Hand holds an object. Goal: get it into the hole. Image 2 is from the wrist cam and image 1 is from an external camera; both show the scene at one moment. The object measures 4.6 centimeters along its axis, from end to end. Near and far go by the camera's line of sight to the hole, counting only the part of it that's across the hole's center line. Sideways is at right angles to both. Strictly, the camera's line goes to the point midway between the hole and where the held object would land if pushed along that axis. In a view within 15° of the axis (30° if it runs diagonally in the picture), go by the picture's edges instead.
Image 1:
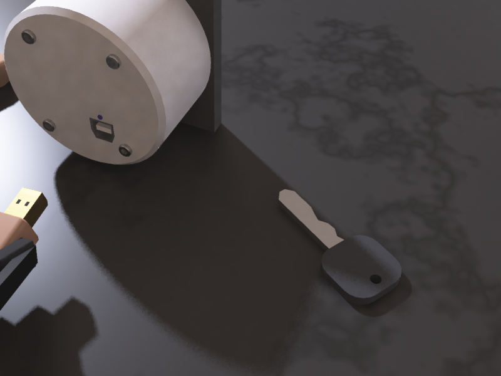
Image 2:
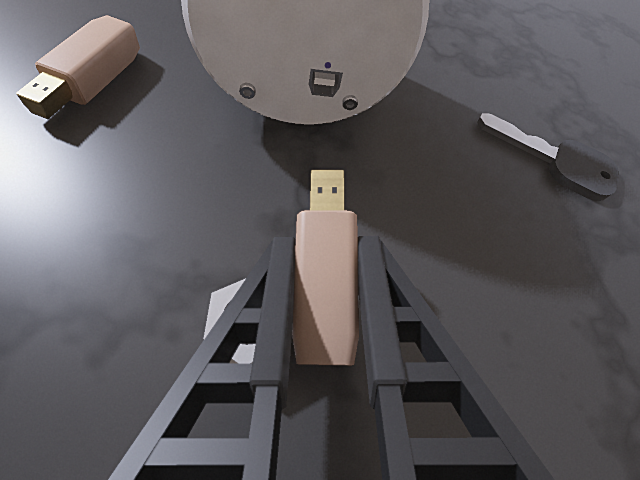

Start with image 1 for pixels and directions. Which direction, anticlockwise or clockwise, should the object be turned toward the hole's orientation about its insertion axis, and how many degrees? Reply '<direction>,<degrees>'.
clockwise,9
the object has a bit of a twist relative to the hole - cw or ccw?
ccw
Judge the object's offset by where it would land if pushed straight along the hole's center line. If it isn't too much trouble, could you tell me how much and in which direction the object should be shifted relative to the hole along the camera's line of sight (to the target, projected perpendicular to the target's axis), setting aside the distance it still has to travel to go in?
2.2 mm away from the camera
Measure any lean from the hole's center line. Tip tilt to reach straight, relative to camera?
8° away from the camera.
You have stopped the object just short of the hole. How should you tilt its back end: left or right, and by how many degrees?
Left, 6°
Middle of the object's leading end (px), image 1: (37, 196)
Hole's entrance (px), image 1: (102, 130)
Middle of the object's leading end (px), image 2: (327, 176)
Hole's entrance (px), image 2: (324, 83)
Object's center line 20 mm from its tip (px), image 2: (326, 251)
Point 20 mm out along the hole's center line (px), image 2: (325, 129)
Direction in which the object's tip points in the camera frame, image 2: [0.02, -0.94, 0.33]
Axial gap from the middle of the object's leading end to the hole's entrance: 40.0 mm
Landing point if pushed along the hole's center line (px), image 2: (325, 76)
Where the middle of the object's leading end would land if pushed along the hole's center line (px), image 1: (101, 125)
